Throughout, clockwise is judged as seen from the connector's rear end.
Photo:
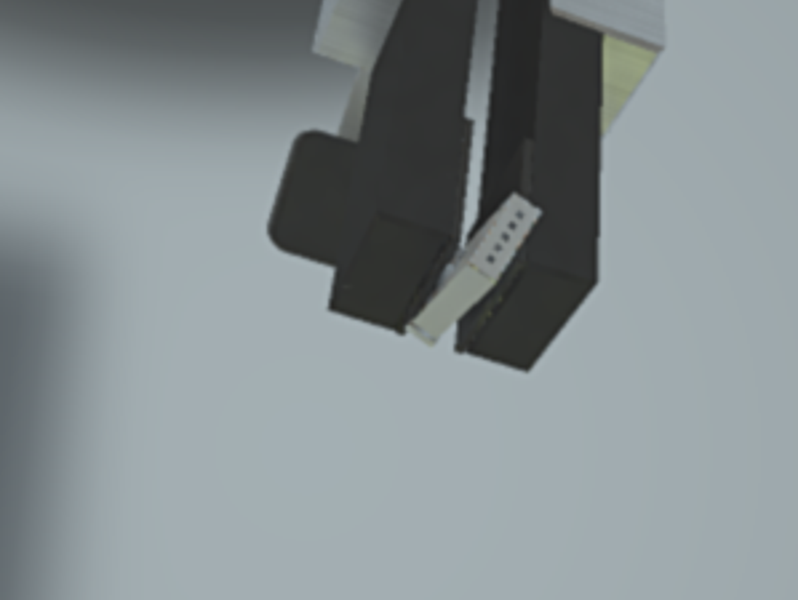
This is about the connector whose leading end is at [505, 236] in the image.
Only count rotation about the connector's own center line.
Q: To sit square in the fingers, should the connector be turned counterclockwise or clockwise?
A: clockwise
